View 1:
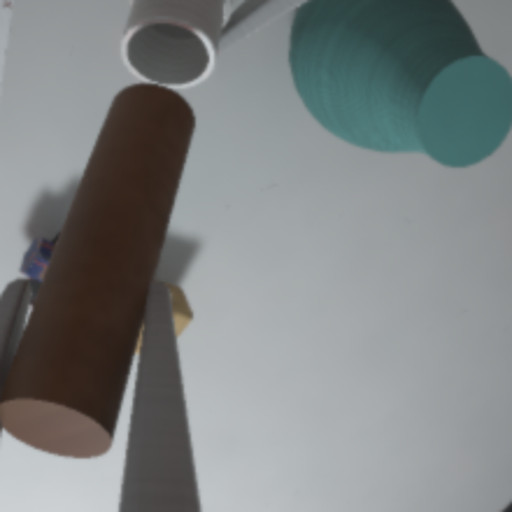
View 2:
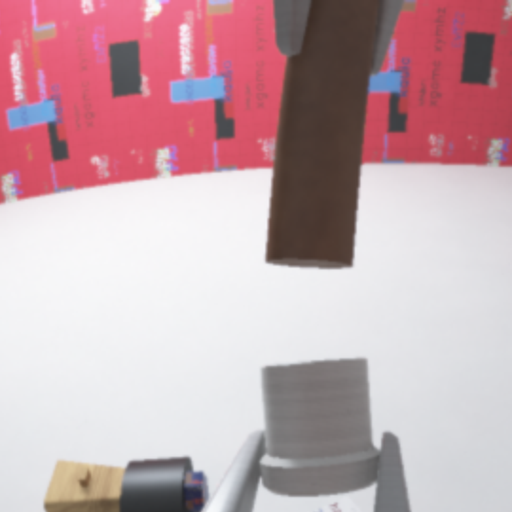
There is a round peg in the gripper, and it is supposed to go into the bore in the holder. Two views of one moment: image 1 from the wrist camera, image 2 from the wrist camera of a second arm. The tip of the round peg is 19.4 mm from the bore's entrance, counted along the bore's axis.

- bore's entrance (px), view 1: (167, 55)
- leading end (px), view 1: (152, 117)
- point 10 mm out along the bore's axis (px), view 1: (160, 86)
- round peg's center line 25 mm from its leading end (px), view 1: (123, 203)
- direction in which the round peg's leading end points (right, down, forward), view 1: [0.17, -0.78, 0.60]
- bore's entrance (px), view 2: (313, 360)
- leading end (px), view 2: (308, 264)
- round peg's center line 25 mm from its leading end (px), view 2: (319, 145)
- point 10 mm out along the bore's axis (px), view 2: (310, 310)
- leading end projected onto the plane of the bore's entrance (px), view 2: (313, 360)
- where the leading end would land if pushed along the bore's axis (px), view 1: (167, 55)
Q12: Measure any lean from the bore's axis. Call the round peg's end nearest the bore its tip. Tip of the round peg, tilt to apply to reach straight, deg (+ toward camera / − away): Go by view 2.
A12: 4°
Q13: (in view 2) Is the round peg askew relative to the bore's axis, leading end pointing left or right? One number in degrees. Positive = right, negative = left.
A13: -6
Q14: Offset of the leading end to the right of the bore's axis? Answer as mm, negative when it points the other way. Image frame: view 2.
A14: +0.1
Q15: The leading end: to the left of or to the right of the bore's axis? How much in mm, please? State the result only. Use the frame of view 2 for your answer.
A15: 0.1 mm right
